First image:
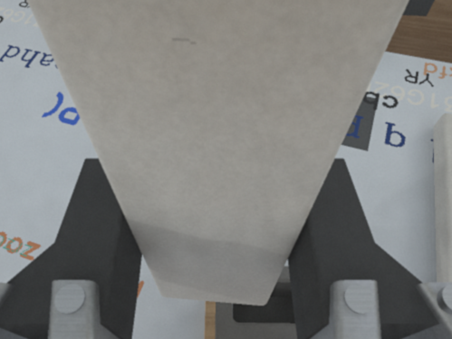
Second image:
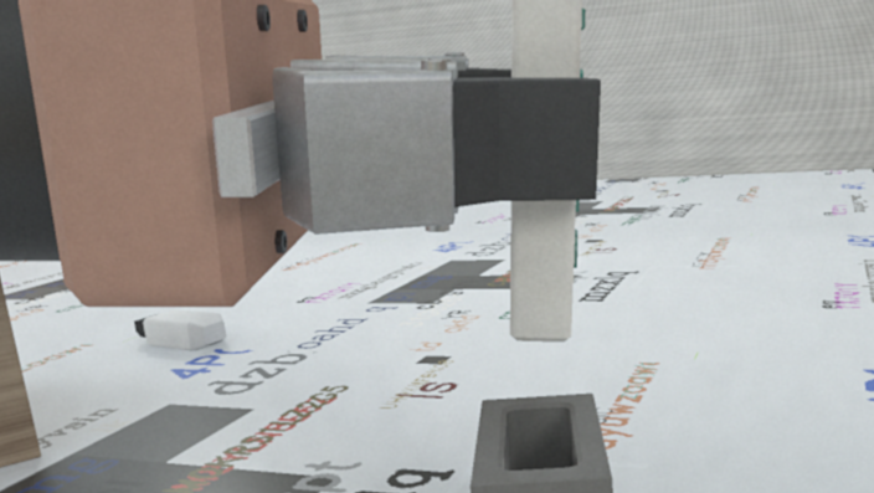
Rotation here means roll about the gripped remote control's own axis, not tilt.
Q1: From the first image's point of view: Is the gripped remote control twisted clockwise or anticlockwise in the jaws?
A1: Clockwise
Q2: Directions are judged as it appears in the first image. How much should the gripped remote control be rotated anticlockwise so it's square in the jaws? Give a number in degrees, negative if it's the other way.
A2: +5
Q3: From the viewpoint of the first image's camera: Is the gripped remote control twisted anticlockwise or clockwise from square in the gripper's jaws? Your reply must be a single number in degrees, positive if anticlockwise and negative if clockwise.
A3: -5
